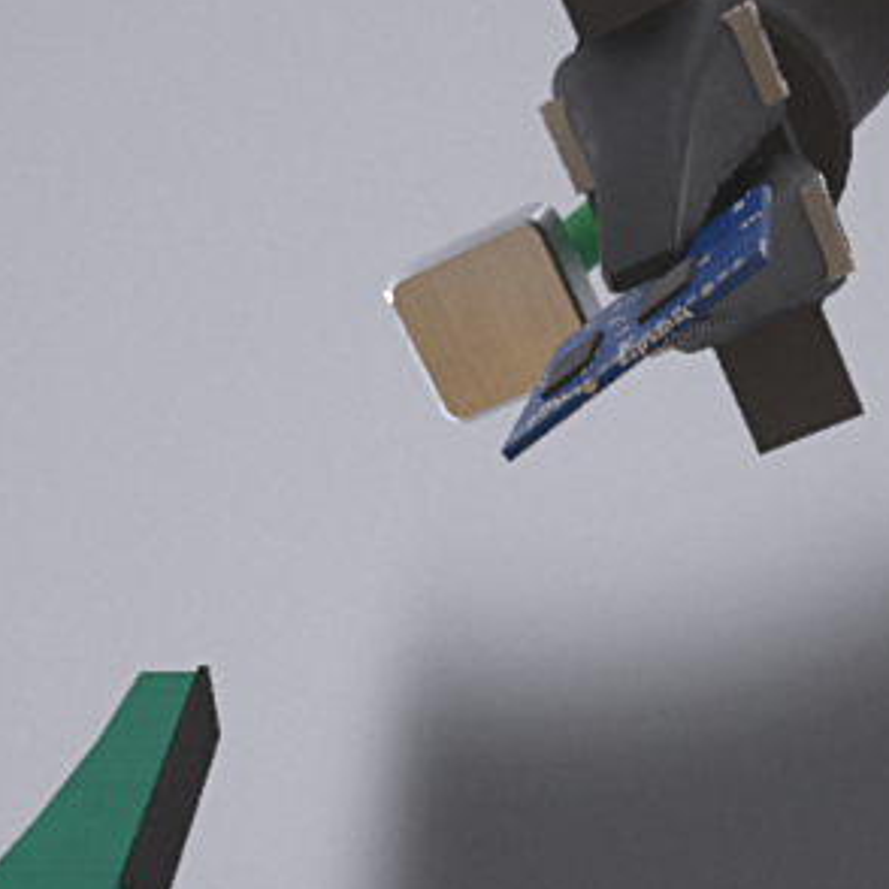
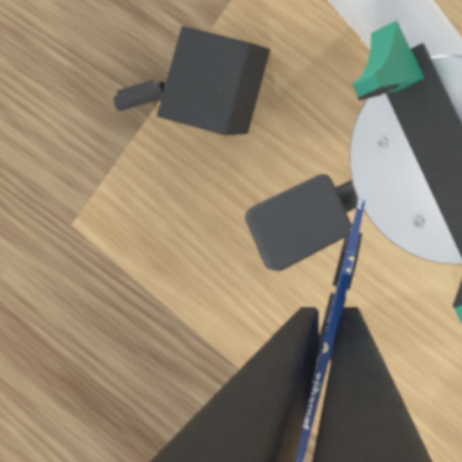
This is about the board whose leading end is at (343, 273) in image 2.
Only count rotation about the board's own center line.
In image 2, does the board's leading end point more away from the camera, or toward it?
away
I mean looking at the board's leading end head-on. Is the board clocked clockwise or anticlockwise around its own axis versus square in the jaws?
anticlockwise
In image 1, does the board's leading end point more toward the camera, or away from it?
toward
